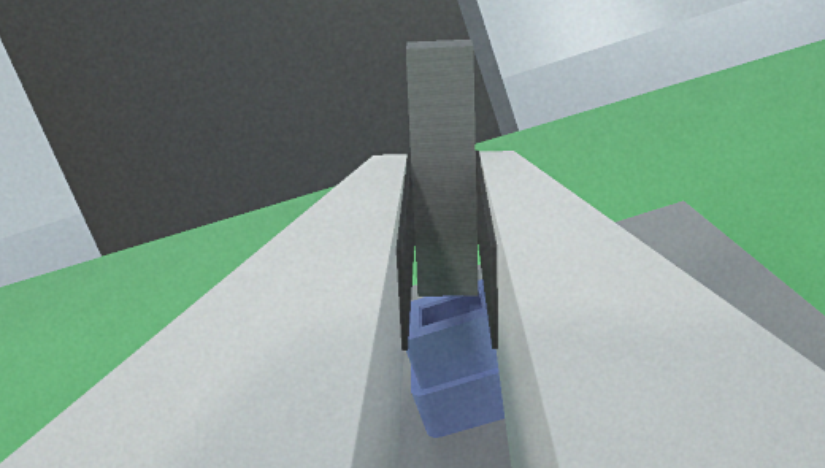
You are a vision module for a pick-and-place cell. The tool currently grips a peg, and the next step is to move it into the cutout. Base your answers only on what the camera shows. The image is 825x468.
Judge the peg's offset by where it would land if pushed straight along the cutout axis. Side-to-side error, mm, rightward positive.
0.9 mm

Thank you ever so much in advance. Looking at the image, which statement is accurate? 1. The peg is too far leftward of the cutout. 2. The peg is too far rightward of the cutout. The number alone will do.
2

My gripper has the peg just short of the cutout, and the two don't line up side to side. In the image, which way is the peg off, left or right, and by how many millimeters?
Right, 0.9 mm

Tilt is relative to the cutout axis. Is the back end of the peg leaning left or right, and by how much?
Right, 16°

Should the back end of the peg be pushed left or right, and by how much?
Left, 16°

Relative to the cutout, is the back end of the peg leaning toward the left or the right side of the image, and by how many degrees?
Toward the right side, 16 degrees

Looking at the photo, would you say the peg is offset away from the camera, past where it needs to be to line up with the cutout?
No

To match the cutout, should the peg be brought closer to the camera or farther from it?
Farther

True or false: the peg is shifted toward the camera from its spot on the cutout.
True

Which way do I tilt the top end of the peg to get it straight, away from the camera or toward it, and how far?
Away from the camera, 6 degrees
